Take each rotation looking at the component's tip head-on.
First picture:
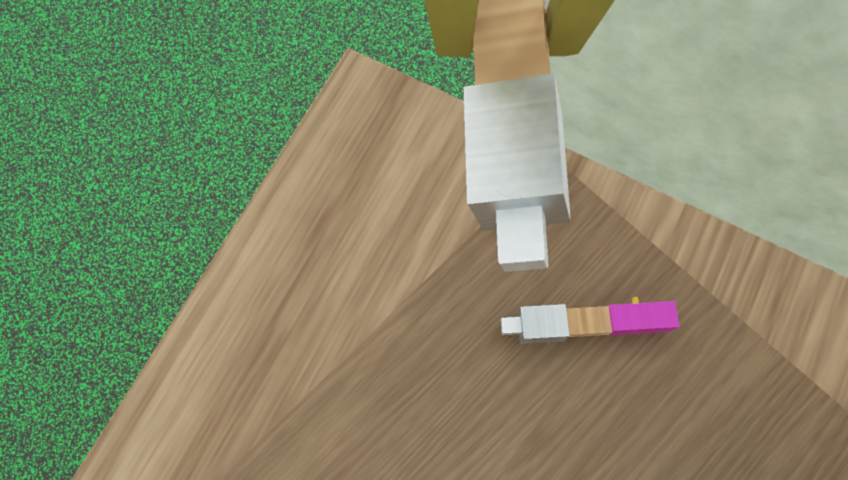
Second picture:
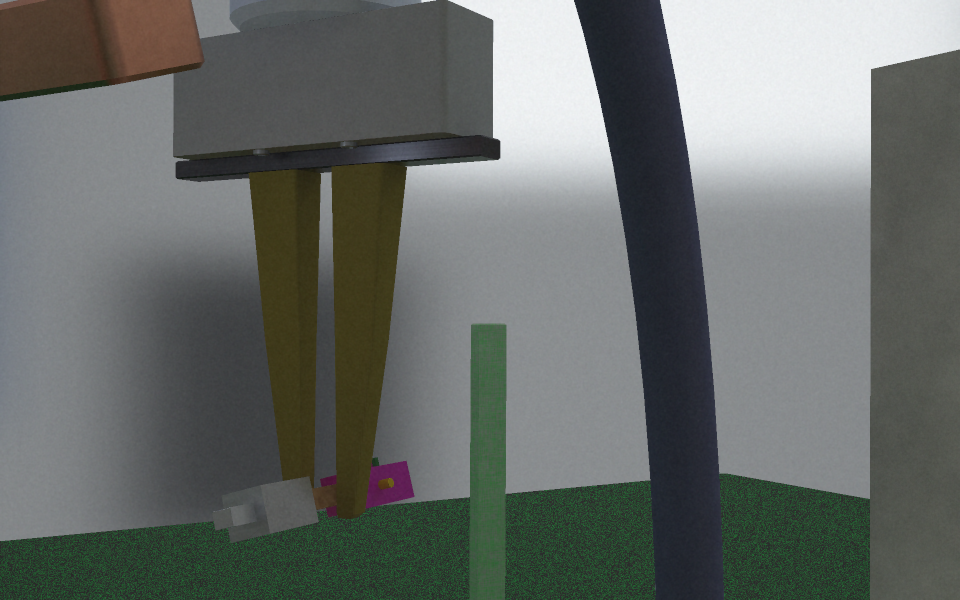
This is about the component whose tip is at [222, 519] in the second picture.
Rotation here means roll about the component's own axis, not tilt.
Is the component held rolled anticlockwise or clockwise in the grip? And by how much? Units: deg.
16° anticlockwise

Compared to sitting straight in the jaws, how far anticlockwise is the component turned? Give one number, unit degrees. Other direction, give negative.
+16
